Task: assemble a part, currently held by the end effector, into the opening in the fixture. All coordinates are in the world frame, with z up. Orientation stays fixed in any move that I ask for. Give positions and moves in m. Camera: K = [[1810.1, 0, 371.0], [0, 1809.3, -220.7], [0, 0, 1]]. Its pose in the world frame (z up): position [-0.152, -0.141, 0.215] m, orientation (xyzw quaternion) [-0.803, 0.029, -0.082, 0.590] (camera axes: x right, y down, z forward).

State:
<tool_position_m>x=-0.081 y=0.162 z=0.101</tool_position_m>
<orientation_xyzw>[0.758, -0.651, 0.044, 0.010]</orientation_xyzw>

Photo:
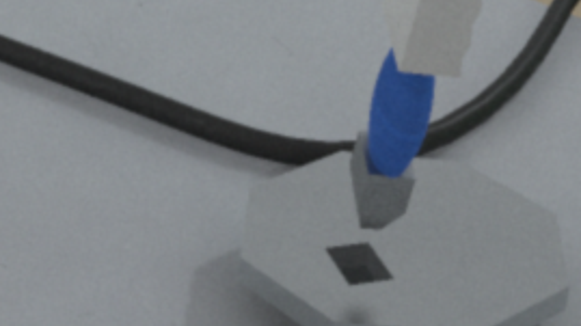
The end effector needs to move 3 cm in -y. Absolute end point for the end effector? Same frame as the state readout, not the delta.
x=-0.081 y=0.132 z=0.101
